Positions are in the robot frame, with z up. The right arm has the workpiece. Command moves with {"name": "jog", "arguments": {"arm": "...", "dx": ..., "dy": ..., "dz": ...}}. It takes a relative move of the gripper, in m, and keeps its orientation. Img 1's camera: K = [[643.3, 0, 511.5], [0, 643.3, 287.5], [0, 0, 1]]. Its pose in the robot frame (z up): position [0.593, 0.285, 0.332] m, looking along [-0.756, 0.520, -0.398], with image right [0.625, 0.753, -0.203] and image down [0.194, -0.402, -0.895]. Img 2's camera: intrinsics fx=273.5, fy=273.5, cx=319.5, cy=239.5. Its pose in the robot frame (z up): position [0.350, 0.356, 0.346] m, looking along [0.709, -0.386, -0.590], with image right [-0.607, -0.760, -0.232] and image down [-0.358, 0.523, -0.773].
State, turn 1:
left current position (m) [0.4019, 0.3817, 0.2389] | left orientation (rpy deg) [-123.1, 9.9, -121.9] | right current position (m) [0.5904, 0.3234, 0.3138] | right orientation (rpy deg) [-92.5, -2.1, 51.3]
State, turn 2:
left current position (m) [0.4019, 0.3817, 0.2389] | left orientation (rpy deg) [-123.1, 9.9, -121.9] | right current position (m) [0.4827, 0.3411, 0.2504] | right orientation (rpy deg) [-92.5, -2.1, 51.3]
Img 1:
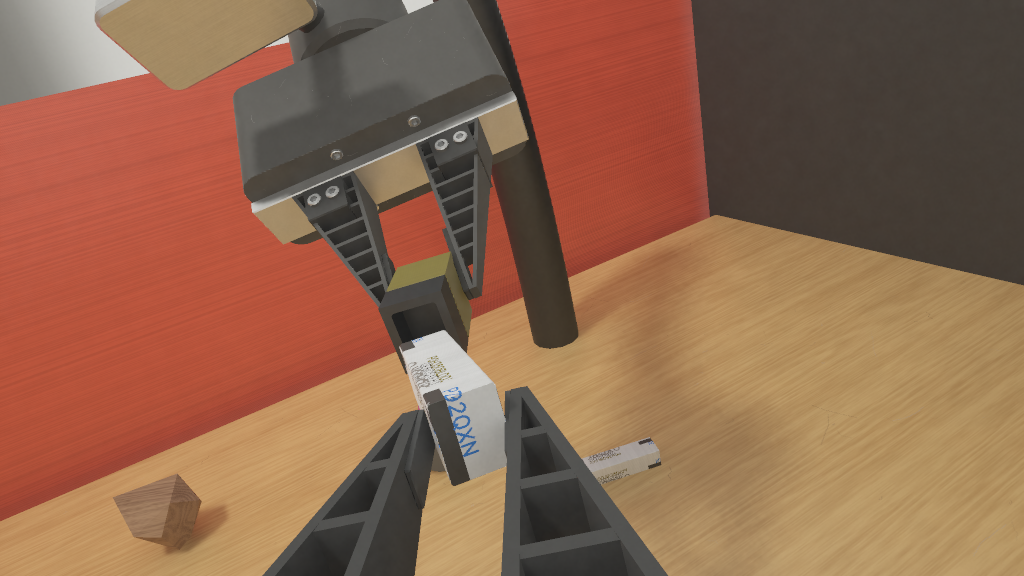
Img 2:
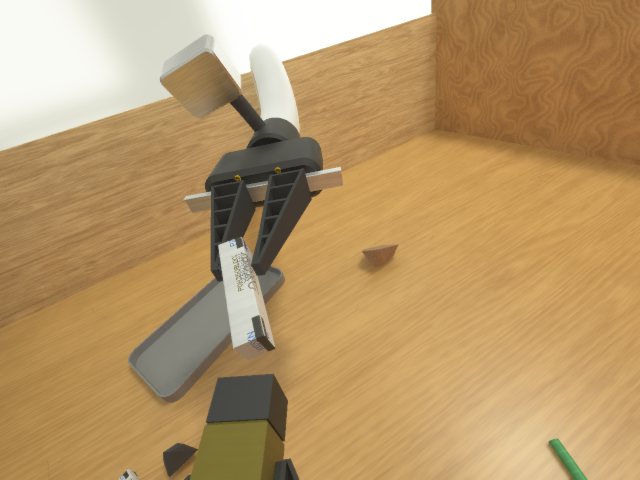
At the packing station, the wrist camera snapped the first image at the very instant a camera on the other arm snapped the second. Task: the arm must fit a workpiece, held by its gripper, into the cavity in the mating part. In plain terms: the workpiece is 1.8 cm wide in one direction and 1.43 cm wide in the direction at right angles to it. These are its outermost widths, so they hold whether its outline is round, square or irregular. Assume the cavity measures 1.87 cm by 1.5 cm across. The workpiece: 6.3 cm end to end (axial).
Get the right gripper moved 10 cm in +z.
{"name": "jog", "arguments": {"arm": "right", "dx": 0.0000, "dy": 0.0000, "dz": 0.1000}}
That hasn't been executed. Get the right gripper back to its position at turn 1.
{"name": "jog", "arguments": {"arm": "right", "dx": 0.1077, "dy": -0.0177, "dz": 0.0634}}
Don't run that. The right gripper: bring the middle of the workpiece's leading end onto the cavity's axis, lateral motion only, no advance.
{"name": "jog", "arguments": {"arm": "right", "dx": -0.0027, "dy": -0.0033, "dz": 0.0022}}
